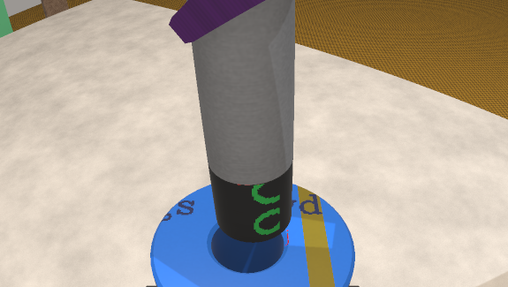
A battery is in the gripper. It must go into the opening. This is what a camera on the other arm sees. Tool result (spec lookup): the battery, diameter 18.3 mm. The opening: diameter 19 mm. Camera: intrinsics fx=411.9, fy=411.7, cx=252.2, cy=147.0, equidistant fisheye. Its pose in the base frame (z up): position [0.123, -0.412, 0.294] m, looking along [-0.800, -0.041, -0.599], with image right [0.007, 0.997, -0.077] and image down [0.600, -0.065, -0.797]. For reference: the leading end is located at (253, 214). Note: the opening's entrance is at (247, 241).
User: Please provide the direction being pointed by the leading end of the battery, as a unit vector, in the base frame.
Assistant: [-0.03, -0.03, -1.00]
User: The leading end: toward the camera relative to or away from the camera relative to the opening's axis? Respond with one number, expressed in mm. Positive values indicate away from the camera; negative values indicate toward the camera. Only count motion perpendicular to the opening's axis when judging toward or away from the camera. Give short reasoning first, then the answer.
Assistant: Leading end at (253, 214), opening at (247, 241)
Gap along the axis ≈ 9.2 mm
Pushed straight in, it lands at (253, 238)
Its miss has a component of 2.4 px away from the camera
Scale that way ≈ 2.94 px/mm
Offset = 2.4 / 2.94 = 0.8 mm
Answer: 0.8
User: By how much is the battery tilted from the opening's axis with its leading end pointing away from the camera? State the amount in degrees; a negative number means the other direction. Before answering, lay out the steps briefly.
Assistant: Leading end at (253, 214)
30 mm back along its center line: (247, 110)
If it were straight, that would be at (254, 108)
The difference has a component of 1.8 px toward the camera
At about 2.67 px/mm, that's 1.8 / 2.67 = 0.7 mm
Its rear end leans asin(0.7 / 30) = 1° that way, so its leading end points away from the camera
Answer: 1
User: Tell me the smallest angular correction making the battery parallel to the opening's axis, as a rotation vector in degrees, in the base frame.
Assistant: [-3, -1, 0]
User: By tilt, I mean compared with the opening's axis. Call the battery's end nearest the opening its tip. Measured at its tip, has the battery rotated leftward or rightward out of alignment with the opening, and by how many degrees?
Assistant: Rightward, 3°
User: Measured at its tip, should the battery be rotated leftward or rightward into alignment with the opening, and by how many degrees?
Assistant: Leftward, 3°
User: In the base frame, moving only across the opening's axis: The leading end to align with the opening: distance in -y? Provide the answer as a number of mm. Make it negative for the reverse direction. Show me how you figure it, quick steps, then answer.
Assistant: Move right ≈ -1.6 mm, along [0.00, 1.00, -0.08]
Move away from the camera ≈ -0.8 mm, along [-1.00, 0.00, 0.00]
y: -1.6 × 1.0 + -0.8 × 0.0 = -1.6 mm
Answer: 1.6
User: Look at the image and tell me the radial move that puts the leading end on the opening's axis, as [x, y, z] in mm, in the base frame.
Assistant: [0.8, -1.6, 0.1]
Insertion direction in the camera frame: [0.00, 0.80, 0.60]
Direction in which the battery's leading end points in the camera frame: [0.04, 0.78, 0.62]
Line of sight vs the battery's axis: 42 degrees
